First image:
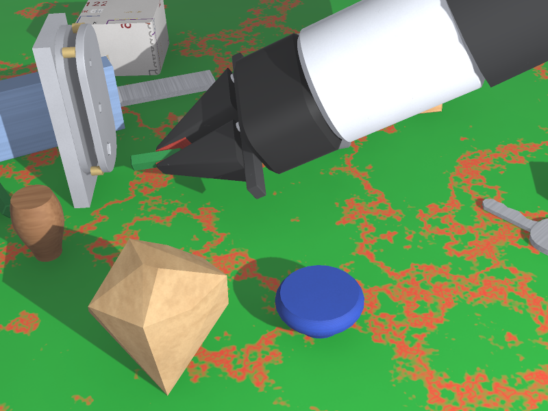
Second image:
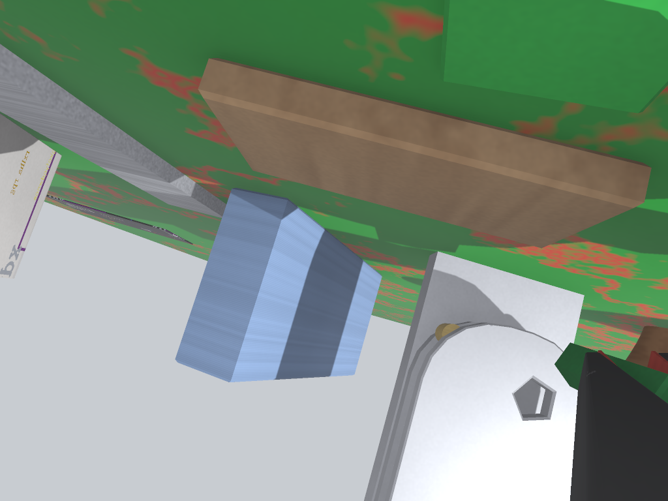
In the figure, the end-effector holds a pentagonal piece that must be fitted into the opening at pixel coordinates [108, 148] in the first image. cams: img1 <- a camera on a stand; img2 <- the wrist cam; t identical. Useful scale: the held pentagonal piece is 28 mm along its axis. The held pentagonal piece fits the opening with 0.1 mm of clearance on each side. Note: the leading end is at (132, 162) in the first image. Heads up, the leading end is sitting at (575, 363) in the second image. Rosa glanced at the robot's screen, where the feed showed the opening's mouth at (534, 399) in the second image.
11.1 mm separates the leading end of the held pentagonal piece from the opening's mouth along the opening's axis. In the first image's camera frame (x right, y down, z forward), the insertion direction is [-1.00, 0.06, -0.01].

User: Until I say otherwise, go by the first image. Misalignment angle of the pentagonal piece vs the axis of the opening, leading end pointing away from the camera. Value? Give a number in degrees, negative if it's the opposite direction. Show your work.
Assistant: If it were straight, the pentagonal piece would be seen about 80° from end-on
It's seen about 76° from end-on
Its tail end leans 80 - 76 = 4° nearer to the camera, so its leading end points further from the camera
So: 4

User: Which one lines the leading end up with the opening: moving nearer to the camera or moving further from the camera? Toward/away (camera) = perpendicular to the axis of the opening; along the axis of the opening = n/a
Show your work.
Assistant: The first image: leading end at (132, 162), opening at (108, 148)
The second image: leading end at (575, 363), opening at (534, 399)
Let g be the gap along the axis, d the offset away from the first image's camera, and s the offset downward in the first image
s ≈ 8.4 mm
In the first image it looks 11.8 mm out along the axis: 0.98 g + 0.2 d = 11.8
In the second image it looks 5.0 mm out along the axis: 0.45 g - 0.78 d + 0.43 s = 5.0
Solving: g = 11.1 mm, d = 4.6 mm
So: nearer

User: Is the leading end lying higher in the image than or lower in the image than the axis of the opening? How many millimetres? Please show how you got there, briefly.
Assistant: Leading end at (132, 162), opening at (108, 148)
Gap along the axis ≈ 11.1 mm
Pushed straight in, it lands at (111, 163)
Its miss has a component of 15.6 px toward the bottom of the picture
Scale that way ≈ 1.86 px/mm
Offset = 15.6 / 1.86 = 8.4 mm
So: 8.4 mm lower

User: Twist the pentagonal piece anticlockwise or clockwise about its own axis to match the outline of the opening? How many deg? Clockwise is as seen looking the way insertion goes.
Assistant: 16 degrees clockwise

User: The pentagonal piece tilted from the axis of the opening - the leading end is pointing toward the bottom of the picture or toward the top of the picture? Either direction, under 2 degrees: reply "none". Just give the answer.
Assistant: down

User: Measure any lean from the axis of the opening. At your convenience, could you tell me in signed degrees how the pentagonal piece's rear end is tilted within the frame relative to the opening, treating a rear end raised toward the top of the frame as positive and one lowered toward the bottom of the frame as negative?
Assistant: +5°
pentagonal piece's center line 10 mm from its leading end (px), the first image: (150, 159)
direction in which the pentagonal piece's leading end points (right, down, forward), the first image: [-0.99, 0.15, 0.06]
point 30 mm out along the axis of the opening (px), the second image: (625, 435)
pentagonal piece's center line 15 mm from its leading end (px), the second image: (623, 383)
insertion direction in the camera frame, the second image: [-0.05, 0.12, 0.99]
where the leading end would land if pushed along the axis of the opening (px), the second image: (547, 358)

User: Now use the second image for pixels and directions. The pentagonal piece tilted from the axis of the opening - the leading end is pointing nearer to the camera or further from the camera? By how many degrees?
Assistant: 0 degrees

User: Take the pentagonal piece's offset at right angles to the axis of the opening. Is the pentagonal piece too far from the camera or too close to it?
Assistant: Too far from the camera, by 0.8 mm.
